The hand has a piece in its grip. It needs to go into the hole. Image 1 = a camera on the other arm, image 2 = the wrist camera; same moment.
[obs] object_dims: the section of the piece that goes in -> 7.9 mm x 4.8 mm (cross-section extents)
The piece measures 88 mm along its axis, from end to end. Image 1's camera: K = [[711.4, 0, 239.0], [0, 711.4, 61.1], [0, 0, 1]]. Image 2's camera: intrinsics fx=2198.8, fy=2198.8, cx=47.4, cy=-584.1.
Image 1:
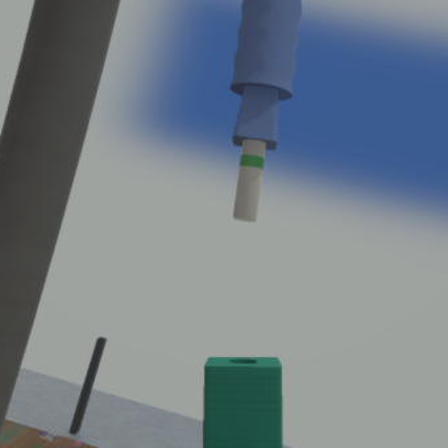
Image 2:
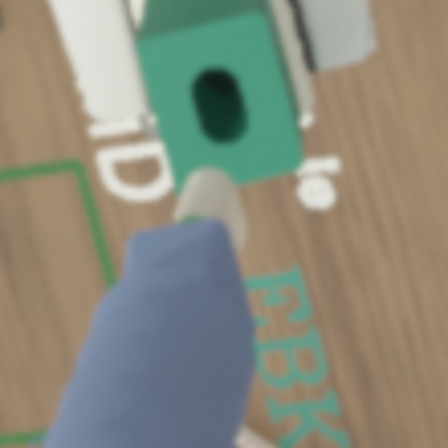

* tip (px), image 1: (244,219)
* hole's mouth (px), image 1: (243,361)
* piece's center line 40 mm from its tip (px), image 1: (268,34)
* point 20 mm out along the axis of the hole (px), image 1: (243,252)
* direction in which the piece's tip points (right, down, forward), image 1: [-0.13, 0.95, -0.29]
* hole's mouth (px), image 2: (219,105)
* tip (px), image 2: (215,208)
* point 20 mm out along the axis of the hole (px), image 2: (218,180)
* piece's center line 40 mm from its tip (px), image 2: (145,438)
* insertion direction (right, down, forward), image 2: [0.09, -0.04, 1.00]
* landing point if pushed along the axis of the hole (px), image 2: (218,107)
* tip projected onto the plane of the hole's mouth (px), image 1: (244,361)
